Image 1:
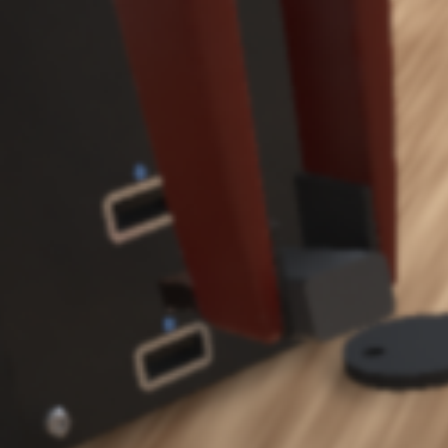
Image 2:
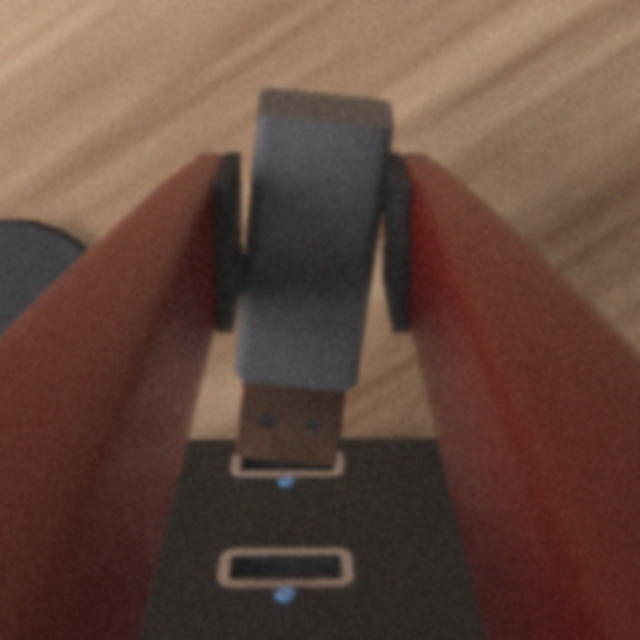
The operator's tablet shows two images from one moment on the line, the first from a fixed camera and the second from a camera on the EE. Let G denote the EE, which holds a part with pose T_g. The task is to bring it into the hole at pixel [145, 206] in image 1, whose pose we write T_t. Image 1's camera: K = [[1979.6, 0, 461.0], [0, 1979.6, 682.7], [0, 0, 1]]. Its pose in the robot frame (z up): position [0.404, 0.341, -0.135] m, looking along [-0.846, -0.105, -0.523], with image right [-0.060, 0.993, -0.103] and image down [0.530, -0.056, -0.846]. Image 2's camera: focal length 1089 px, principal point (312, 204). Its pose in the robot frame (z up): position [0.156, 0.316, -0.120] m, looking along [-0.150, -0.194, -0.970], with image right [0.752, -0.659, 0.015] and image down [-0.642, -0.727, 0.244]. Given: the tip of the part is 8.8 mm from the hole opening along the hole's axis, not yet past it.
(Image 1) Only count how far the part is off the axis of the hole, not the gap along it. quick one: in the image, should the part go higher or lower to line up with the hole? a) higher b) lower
a
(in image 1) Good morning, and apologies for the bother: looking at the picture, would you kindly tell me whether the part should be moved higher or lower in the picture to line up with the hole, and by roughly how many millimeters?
Higher, by 9 mm
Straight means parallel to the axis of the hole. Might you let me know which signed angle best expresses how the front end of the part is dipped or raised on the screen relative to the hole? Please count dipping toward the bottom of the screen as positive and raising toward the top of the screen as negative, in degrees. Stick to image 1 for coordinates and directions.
+6°
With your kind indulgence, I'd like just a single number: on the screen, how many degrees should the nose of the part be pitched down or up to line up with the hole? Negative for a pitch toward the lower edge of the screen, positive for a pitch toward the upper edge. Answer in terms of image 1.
+6°
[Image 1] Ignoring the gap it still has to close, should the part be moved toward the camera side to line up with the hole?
Yes
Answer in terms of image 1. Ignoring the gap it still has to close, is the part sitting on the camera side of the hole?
No
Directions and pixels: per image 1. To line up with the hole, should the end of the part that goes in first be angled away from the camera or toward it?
toward
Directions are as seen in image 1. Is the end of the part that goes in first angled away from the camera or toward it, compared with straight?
away
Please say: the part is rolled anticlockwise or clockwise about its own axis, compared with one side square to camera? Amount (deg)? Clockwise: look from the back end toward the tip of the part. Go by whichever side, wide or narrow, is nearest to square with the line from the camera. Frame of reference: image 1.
21° anticlockwise
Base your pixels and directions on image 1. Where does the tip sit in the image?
(192, 283)
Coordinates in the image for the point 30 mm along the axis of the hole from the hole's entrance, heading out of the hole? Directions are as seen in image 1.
(271, 238)
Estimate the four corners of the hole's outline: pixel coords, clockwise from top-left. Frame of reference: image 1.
(109, 202), (174, 178), (180, 210), (116, 235)
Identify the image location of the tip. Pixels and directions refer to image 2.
(286, 451)
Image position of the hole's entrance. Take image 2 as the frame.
(285, 567)
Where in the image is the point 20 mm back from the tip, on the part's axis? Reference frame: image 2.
(303, 305)
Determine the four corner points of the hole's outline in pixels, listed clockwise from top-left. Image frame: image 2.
(230, 555), (341, 554), (343, 580), (228, 581)
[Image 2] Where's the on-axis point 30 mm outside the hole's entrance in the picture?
(284, 314)
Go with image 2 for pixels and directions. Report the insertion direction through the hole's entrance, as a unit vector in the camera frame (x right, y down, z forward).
[0.00, 0.97, 0.24]
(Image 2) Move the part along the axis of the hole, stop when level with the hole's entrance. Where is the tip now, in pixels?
(286, 516)
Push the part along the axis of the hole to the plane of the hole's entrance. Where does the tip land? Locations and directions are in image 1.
(158, 273)
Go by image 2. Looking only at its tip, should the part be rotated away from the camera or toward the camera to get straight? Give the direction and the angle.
Toward the camera, 10°
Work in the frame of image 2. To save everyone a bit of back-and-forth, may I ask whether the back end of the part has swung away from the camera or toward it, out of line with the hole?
Toward
